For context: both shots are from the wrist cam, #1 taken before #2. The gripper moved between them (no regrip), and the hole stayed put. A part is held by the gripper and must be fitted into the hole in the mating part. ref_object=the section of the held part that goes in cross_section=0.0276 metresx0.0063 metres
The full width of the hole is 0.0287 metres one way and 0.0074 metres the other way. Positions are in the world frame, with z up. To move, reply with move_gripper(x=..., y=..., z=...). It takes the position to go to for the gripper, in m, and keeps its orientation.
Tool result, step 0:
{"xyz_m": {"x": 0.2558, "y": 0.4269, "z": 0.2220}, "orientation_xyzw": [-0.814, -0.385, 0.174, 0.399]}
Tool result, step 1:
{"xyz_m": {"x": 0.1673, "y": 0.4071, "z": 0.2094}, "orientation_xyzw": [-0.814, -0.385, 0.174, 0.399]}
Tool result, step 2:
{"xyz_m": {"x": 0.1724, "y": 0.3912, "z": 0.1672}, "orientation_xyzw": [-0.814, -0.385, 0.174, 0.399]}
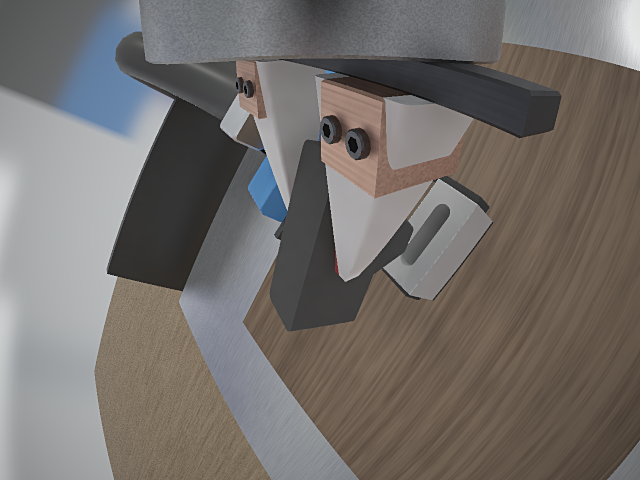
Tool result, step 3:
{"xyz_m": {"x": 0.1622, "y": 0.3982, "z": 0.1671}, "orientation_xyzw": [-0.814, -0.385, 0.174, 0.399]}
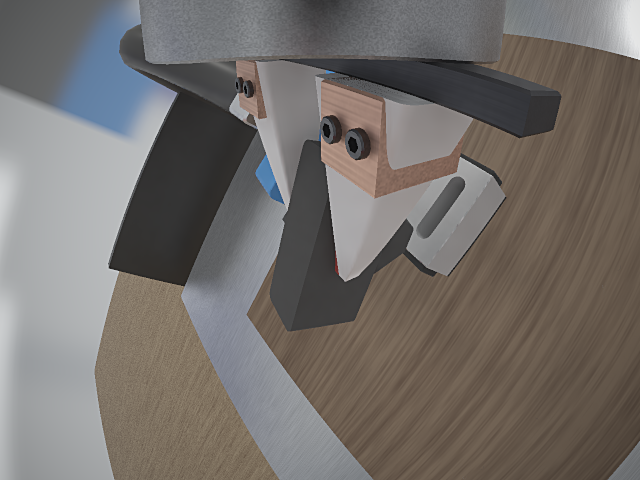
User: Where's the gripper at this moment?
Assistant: {"x": 0.1622, "y": 0.3982, "z": 0.1671}
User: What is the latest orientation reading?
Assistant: [-0.814, -0.385, 0.174, 0.399]
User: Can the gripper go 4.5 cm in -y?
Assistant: move_gripper(x=0.1622, y=0.3532, z=0.1671)
